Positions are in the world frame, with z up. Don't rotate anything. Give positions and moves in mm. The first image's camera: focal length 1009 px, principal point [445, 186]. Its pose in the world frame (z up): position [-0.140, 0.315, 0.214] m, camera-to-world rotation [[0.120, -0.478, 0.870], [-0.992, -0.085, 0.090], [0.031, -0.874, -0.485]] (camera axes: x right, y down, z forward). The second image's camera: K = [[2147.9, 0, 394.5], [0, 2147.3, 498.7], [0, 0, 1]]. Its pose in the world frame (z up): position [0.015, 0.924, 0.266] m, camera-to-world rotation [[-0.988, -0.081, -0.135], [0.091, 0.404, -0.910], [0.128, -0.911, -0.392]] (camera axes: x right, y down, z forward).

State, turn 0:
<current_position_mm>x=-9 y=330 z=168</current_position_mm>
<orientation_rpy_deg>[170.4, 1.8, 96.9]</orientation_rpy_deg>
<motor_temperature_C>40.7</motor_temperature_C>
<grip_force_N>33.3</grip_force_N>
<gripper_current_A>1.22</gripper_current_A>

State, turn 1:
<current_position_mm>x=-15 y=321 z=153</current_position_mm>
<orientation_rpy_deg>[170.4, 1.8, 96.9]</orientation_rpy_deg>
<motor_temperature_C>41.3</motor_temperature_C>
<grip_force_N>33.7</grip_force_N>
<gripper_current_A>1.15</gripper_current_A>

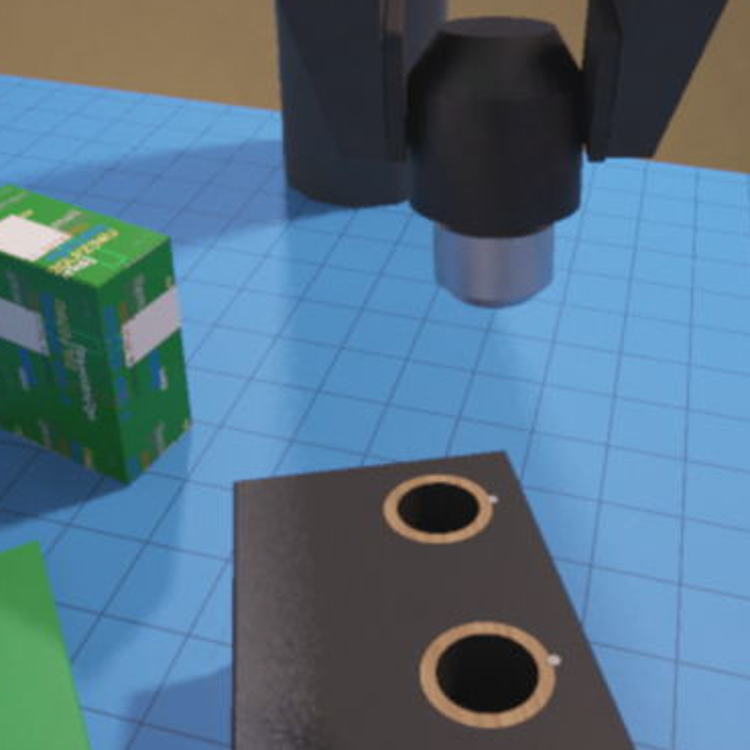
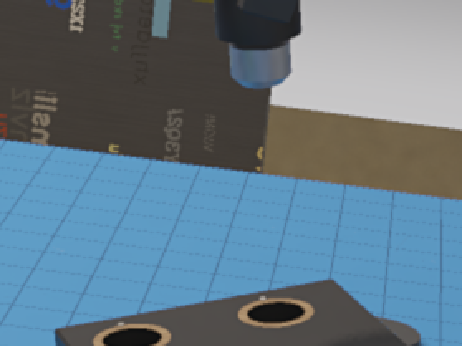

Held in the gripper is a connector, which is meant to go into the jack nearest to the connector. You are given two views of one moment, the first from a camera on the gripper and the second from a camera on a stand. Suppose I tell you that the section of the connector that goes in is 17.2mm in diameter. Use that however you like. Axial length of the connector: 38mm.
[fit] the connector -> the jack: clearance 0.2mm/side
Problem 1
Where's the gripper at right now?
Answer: x=-15 y=321 z=153

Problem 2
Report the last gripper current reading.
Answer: 1.15 A
